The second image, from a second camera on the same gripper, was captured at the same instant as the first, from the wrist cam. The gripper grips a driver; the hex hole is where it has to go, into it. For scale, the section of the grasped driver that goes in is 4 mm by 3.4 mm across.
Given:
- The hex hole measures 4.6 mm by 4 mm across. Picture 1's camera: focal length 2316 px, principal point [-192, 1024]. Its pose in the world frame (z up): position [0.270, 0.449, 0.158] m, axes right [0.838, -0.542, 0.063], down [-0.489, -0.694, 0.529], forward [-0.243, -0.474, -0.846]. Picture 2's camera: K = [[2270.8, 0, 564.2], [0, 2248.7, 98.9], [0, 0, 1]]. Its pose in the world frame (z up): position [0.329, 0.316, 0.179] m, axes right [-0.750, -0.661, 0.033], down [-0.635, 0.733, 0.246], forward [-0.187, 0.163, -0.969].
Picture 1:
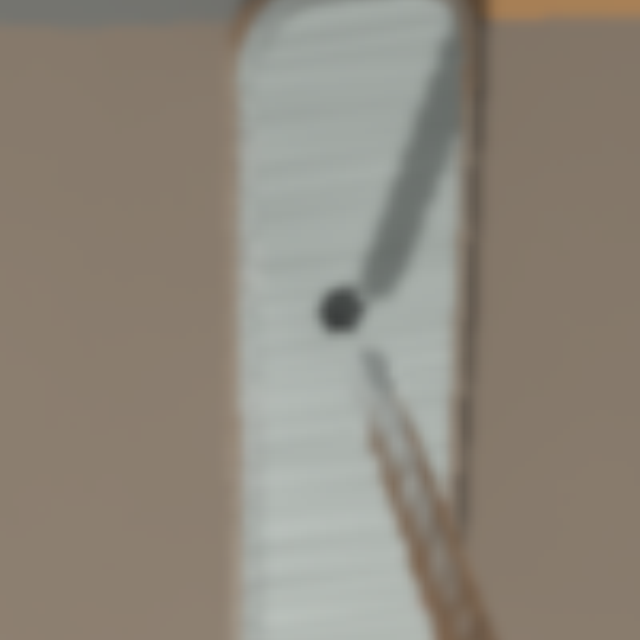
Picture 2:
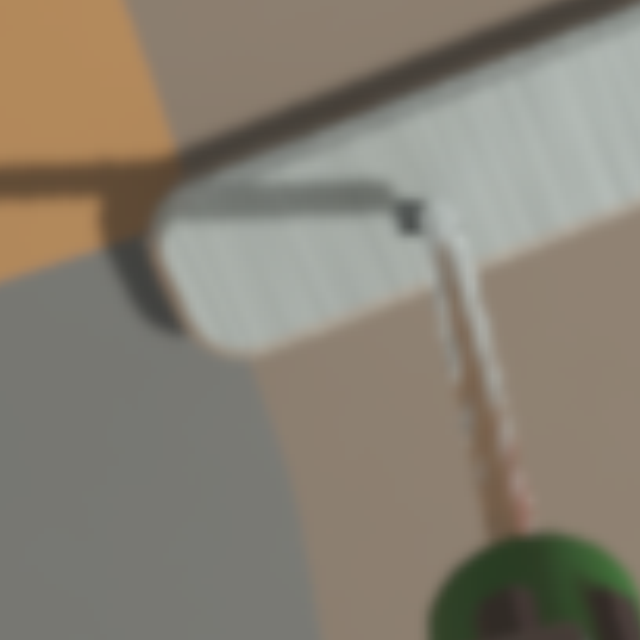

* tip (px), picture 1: [366, 367]
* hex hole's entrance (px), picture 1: [342, 309]
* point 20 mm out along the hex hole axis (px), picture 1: [408, 377]
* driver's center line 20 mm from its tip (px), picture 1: [400, 461]
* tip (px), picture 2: [438, 216]
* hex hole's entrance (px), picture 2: [410, 217]
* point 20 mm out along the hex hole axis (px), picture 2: [403, 281]
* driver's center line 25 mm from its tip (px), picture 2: [463, 325]
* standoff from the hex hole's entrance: 5.8 mm
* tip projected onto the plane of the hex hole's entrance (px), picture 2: [439, 199]
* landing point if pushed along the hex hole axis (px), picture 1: [348, 347]
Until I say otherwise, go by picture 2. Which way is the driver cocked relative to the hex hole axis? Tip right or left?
left
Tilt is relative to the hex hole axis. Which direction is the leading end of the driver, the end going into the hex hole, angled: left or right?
left
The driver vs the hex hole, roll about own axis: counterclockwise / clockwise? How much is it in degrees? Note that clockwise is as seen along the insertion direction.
Hard to tell from this view: somewhere between 30° clockwise and 4° counterclockwise. A closer look or another angle would help.
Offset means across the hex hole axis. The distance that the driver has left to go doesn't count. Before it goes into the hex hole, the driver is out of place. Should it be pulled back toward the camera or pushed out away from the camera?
Pushed out
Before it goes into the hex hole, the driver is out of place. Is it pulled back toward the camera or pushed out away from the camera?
Pulled back
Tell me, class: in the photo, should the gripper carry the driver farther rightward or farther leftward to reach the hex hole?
It should carry it farther leftward.
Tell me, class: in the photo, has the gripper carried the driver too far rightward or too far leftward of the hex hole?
It has carried it too far rightward.
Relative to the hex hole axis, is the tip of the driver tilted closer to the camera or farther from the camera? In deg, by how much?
5° closer
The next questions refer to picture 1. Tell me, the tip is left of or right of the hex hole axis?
right
